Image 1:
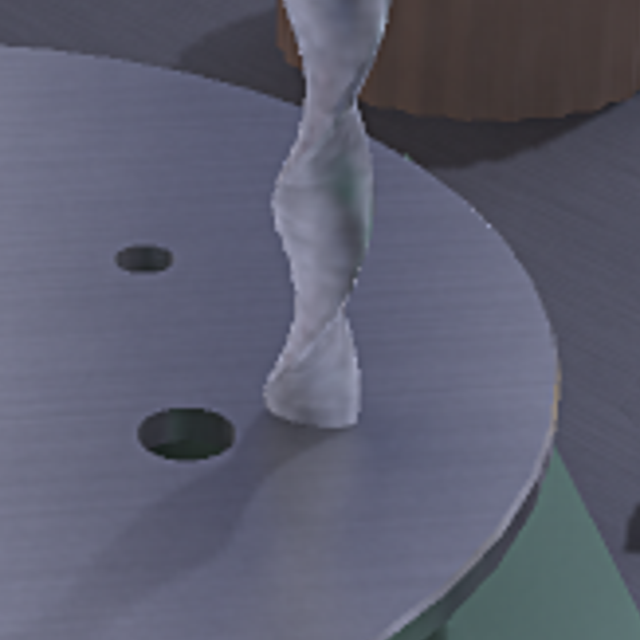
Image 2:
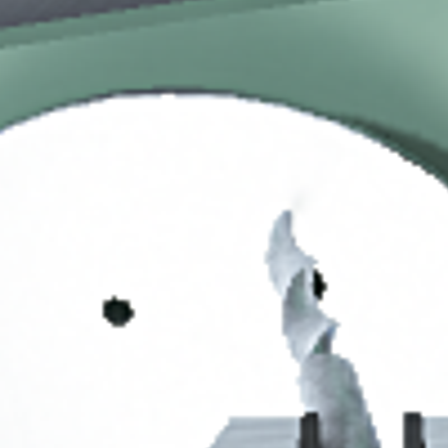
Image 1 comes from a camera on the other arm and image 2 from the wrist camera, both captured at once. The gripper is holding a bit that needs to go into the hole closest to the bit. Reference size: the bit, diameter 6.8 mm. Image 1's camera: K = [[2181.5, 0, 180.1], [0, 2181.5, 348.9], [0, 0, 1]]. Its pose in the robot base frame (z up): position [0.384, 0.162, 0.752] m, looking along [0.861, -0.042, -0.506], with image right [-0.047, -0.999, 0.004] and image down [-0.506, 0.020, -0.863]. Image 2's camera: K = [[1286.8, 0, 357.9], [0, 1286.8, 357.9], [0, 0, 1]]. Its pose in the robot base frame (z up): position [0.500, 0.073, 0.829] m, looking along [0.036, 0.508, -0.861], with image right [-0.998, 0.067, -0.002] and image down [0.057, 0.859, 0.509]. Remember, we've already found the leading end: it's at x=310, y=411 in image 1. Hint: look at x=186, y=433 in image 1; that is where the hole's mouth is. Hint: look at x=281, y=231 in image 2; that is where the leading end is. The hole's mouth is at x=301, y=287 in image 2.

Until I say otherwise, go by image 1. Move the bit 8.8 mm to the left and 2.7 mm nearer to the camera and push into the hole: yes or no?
No. Swing the bit's rear end 10° further from the camera, pivoting on its leading end. Then make that move, and push it straight in.
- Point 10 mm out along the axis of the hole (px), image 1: x=187, y=310
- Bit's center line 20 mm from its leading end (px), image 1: x=324, y=185
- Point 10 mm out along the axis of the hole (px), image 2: x=298, y=322
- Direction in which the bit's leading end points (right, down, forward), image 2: [-0.18, -0.50, 0.85]
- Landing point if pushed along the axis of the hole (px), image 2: x=282, y=229
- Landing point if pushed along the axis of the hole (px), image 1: x=310, y=416

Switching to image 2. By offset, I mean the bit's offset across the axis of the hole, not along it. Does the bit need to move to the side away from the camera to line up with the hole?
Yes
